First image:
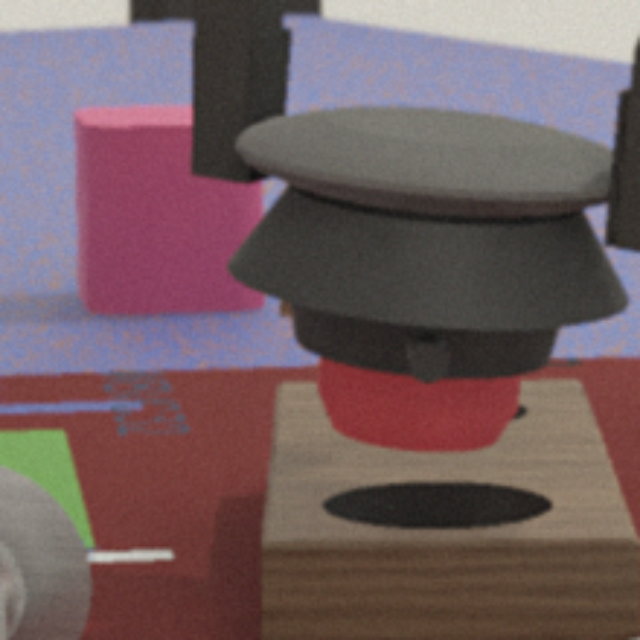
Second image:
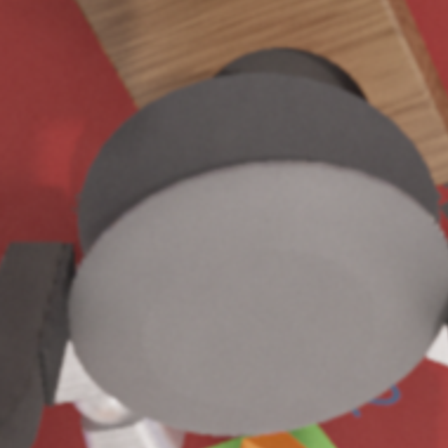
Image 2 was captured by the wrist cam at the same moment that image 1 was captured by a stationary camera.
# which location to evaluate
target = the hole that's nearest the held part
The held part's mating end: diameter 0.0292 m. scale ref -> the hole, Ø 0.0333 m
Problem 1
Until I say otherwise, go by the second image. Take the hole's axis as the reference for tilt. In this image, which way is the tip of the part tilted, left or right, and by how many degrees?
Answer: Left, 6 degrees
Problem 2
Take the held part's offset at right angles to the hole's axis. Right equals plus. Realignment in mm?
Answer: 4 mm
